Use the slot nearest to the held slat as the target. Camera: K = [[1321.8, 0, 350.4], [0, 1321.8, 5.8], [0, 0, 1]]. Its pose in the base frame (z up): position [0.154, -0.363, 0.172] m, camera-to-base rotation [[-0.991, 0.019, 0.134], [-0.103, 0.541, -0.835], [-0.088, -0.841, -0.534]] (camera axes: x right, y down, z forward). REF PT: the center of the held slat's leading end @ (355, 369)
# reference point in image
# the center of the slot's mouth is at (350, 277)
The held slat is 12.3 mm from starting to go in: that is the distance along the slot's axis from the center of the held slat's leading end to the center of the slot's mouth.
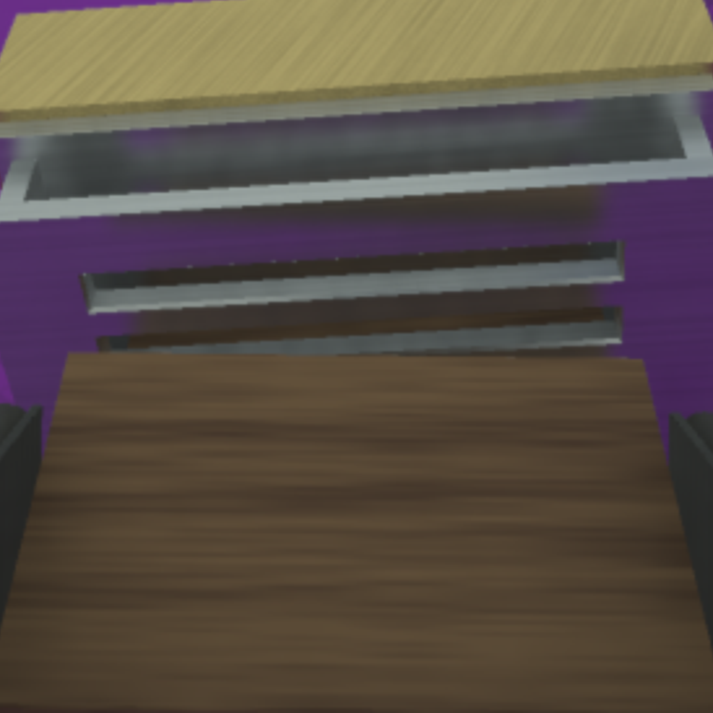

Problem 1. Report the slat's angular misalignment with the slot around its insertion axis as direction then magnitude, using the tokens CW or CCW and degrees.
CW 5.7
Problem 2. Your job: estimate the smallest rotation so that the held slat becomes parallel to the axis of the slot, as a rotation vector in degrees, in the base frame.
[0, 0, 0]
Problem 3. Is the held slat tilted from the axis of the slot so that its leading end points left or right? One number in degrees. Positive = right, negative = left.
0.0
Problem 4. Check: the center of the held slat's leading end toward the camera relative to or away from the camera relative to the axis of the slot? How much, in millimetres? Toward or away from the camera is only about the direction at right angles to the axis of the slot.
away, 1 mm
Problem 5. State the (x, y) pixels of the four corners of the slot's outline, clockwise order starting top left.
(81, 276), (621, 243), (620, 278), (90, 310)
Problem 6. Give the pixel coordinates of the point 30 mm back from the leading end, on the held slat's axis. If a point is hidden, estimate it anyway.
(354, 638)
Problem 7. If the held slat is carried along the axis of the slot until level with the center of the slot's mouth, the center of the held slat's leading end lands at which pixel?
(355, 285)
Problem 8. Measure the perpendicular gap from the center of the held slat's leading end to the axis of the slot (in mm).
1 mm
